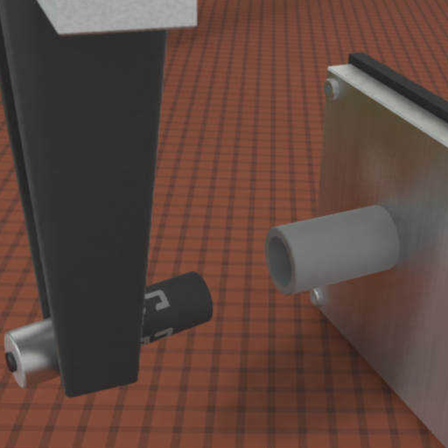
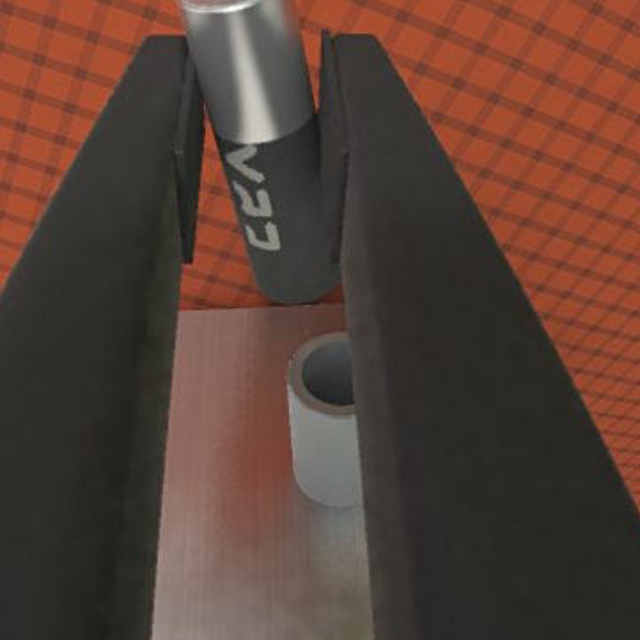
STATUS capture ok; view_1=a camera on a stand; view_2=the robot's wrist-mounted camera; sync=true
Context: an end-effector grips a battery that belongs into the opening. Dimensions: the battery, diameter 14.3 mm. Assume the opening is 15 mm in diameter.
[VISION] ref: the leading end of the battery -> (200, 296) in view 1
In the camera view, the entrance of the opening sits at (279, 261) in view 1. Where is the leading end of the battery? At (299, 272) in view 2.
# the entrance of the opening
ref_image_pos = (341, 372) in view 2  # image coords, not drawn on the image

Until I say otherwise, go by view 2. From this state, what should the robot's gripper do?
Swing the battery's rear end 7 degrees right, pivoting on its tip. Move the battery 6.8 mm right. Then slide it straight in.

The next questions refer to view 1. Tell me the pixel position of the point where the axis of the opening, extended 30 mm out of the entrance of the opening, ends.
(181, 284)

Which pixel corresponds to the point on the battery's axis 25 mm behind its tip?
(113, 326)

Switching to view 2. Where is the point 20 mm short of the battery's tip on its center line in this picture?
(276, 174)

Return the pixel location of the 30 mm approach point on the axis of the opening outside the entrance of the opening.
(342, 257)

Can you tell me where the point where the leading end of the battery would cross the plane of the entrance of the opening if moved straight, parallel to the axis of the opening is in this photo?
(304, 373)

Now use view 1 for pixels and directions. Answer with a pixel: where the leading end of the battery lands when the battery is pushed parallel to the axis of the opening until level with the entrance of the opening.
(290, 273)

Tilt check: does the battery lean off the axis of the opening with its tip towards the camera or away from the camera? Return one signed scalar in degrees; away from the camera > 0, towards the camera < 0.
5

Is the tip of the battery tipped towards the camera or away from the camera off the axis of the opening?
away
